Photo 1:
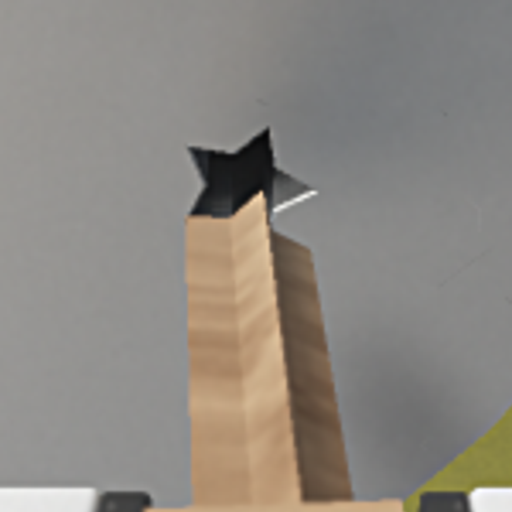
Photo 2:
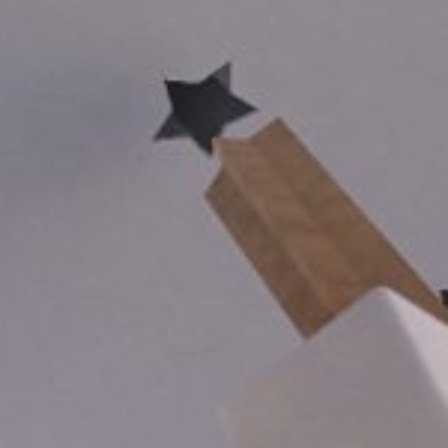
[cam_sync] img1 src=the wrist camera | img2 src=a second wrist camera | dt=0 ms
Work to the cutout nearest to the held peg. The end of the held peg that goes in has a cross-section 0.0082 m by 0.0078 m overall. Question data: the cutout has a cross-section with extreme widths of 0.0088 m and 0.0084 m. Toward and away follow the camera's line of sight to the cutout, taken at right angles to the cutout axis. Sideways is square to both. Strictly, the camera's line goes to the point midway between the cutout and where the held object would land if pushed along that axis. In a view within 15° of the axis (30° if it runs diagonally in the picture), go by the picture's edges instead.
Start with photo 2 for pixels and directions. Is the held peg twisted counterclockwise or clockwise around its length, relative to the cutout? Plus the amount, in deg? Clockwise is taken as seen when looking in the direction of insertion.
3° counterclockwise
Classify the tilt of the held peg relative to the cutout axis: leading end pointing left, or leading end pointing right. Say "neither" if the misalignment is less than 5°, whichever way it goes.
neither
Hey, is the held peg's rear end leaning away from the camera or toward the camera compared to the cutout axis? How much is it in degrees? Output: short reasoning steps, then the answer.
If it were straight, the held peg would be seen about 38° from end-on
It's seen about 35° from end-on
Its rear end leans 38 - 35 = 3° toward the camera, so its leading end points away from the camera
Answer: 3° toward
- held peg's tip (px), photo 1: (242, 251)
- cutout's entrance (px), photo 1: (244, 188)
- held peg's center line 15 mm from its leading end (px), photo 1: (252, 362)
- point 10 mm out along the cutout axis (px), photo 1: (241, 254)
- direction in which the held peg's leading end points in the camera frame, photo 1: [-0.05, -0.41, 0.91]
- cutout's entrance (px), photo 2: (203, 110)
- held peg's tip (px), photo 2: (253, 165)
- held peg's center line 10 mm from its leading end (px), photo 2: (305, 231)
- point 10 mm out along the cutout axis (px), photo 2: (256, 167)
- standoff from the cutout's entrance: 9.7 mm
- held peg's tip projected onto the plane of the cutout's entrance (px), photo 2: (202, 110)
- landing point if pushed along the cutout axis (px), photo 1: (245, 187)
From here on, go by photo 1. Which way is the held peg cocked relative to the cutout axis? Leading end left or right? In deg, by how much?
3° left
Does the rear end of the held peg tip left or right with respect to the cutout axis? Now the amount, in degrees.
3° right
